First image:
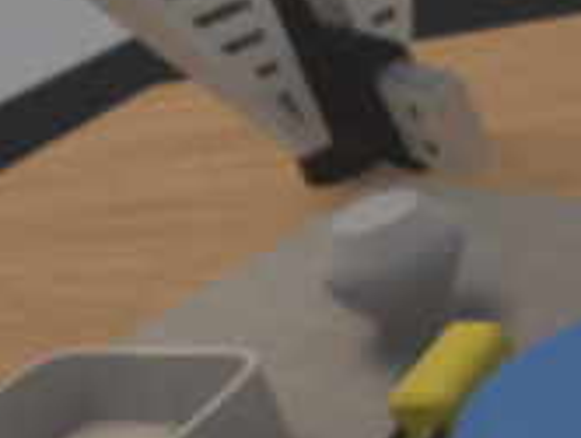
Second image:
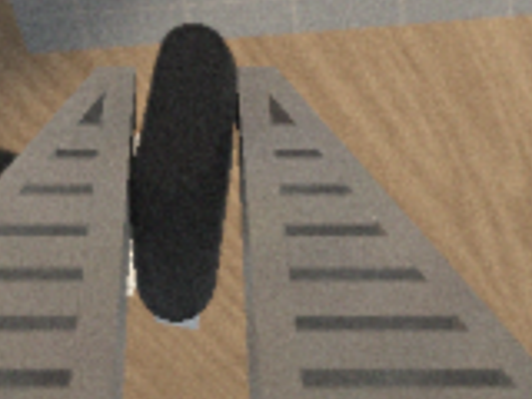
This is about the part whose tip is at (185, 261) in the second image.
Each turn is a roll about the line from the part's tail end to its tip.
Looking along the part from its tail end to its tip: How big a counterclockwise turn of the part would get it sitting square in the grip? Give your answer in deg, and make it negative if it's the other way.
10
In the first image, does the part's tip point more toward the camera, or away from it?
Toward
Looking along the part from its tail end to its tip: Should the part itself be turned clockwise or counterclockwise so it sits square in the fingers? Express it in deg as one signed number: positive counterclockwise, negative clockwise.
10
